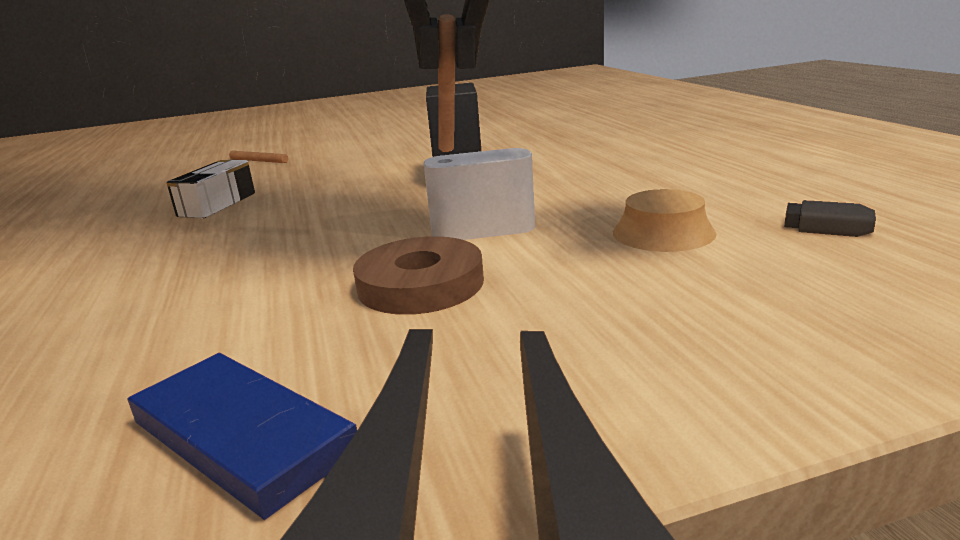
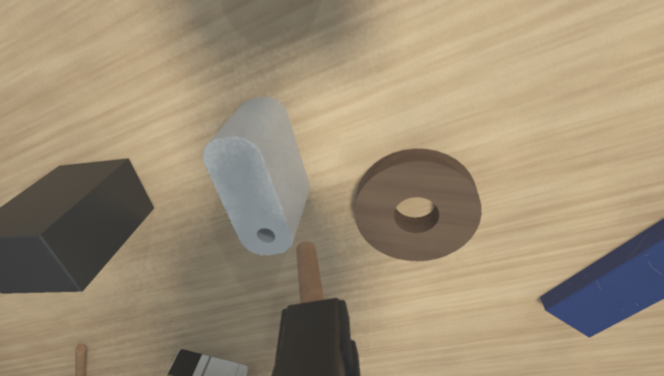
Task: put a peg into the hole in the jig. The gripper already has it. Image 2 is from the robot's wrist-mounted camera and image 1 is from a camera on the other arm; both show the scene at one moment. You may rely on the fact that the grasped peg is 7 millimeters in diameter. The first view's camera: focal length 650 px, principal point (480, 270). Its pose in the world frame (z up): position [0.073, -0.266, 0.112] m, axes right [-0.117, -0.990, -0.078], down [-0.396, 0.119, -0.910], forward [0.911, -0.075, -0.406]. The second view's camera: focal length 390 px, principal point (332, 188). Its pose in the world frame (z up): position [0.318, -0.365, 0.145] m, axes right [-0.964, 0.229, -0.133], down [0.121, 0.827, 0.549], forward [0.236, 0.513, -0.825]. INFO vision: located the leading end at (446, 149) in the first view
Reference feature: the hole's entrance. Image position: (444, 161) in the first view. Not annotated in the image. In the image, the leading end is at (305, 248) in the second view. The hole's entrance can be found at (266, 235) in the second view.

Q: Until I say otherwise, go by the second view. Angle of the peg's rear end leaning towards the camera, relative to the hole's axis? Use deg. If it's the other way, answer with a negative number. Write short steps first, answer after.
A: Leading end at (305, 248)
20 mm back along its center line: (310, 284)
If it were straight, that would be at (293, 291)
The difference has a component of 9.5 px nearer to the camera
At about 2.19 px/mm, that's 9.5 / 2.19 = 4.3 mm
Its rear end leans asin(4.3 / 20) = 12° that way, so its leading end points further from the camera
Final answer: 12
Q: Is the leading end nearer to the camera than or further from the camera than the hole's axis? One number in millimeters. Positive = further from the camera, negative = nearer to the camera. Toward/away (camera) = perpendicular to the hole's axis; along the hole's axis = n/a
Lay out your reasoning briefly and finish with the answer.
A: The second view: leading end at (305, 248), hole at (266, 235)
The first view: leading end at (446, 149), hole at (444, 161)
Let g be the gap along the axis, d the offset away from the second view's camera, and s the offset to the right in the second view
s ≈ 15.4 mm
In the second view it looks -1.0 mm out along the axis: 0.69 g + 0.72 d - 0.05 s = -1.0
In the first view it looks 5.2 mm out along the axis: 0.97 g + 0.12 d - 0.21 s = 5.2
Solving: g = 9.9 mm, d = -9.8 mm
Final answer: -9.8
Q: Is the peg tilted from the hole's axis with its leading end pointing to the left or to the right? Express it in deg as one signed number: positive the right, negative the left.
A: -11
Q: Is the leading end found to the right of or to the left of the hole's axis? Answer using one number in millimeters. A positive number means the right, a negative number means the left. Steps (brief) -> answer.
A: Leading end at (305, 248), hole at (266, 235)
Gap along the axis ≈ 10.1 mm
Pushed straight in, it lands at (310, 230)
Its miss has a component of 40.5 px to the right
Scale that way ≈ 2.63 px/mm
Offset = 40.5 / 2.63 = 15.4 mm
Final answer: 15.4
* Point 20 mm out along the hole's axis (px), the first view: (440, 119)
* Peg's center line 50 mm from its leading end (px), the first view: (446, 38)
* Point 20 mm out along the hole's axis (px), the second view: (250, 273)
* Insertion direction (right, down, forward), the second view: [0.13, -0.55, 0.83]
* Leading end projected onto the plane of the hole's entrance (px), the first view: (448, 170)
